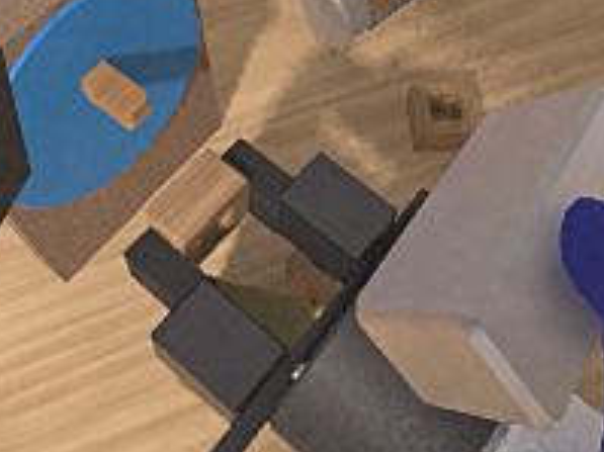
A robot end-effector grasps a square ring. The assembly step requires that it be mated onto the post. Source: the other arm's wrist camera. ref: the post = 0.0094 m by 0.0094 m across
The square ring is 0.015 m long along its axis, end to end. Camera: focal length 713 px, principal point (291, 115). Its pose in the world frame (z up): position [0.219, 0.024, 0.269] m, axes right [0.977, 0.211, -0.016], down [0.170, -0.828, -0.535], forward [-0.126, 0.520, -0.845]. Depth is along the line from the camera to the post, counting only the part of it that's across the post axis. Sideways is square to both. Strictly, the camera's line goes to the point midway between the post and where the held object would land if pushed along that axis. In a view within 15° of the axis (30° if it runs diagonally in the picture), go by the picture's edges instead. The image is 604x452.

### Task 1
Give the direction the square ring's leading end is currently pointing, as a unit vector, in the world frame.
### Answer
[-0.89, 0.45, 0.09]
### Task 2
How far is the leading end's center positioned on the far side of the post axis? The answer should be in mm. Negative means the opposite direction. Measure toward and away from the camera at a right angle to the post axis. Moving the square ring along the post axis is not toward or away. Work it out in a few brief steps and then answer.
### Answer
Leading end at (178, 198), post at (141, 113)
Gap along the axis ≈ 23.0 mm
Pushed straight on, it lands at (122, 155)
Its miss has a component of 11.3 px farther from the camera
Scale that way ≈ 1.68 px/mm
Offset = 11.3 / 1.68 = 6.7 mm
Answer: +6.7
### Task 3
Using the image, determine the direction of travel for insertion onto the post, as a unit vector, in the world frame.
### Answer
[-0.90, 0.44, 0.00]
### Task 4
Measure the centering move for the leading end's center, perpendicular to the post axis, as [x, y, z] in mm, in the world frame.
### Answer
[4.7, 9.6, 10.2]
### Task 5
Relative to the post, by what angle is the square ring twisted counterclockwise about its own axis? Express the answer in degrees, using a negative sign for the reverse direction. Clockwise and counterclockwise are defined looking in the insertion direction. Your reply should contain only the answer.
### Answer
-2
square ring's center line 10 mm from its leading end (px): (204, 219)
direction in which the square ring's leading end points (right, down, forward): [-0.77, -0.58, 0.27]
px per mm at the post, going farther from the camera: 1.7
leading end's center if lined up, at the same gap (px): (199, 155)
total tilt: 5°
